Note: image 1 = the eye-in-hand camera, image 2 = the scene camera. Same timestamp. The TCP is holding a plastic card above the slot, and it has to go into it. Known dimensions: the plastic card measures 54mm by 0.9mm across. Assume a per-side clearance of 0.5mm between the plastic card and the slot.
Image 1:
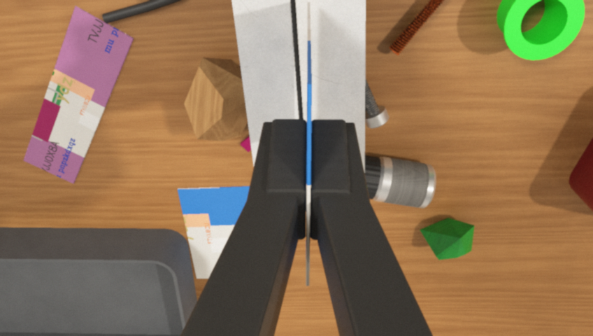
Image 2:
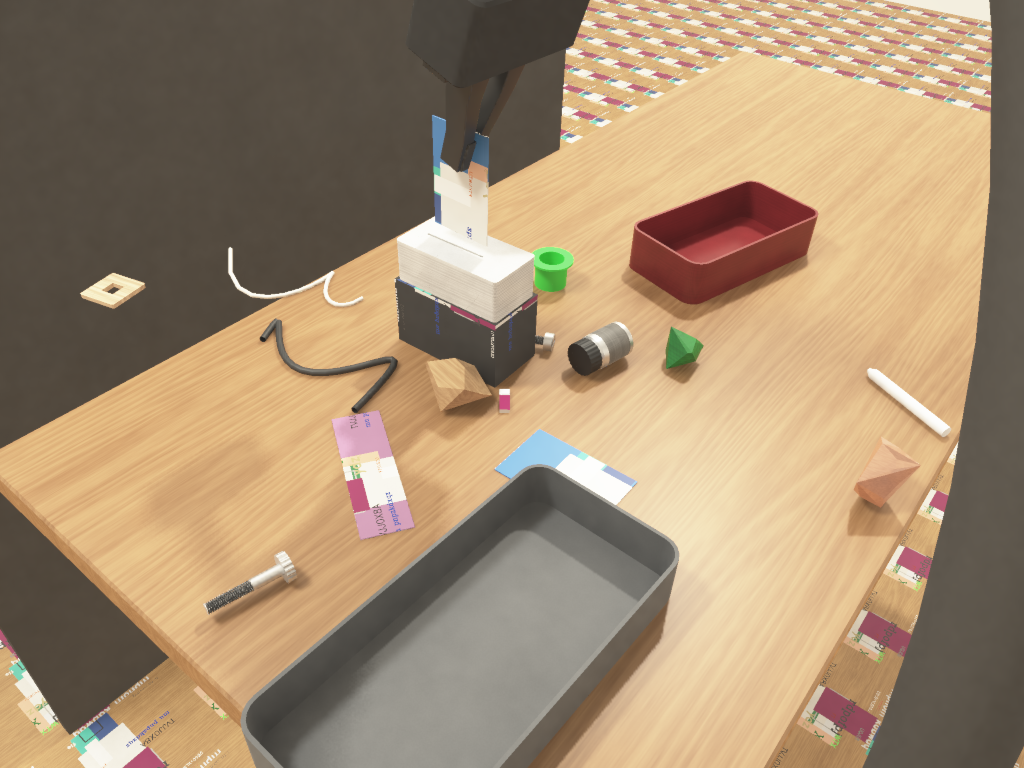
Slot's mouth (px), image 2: [455, 244]
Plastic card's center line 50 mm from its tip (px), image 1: [308, 130]
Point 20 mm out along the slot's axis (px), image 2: [454, 221]
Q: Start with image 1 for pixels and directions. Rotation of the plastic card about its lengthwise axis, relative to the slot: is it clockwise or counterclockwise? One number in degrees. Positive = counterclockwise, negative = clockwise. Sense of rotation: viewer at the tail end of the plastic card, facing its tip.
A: -4
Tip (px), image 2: [460, 234]
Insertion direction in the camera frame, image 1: [0.03, -0.50, 0.87]
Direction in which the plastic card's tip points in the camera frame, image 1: [0.02, -0.51, 0.86]
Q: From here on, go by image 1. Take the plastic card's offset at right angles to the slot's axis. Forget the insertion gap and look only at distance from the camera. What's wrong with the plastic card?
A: Too far from the camera.
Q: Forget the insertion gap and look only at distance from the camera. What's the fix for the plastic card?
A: Move it toward the camera.
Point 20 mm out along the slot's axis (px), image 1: [295, 79]
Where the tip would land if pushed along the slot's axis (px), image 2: [460, 243]
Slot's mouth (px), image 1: [297, 63]
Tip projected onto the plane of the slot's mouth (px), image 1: [308, 68]
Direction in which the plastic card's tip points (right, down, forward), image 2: [-0.03, 0.77, 0.64]
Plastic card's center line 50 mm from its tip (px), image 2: [460, 173]
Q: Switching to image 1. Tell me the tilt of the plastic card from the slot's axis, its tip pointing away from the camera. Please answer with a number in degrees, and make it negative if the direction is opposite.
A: 0
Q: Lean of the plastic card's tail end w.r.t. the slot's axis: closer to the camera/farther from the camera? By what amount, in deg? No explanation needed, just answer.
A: 0 deg
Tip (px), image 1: [308, 75]
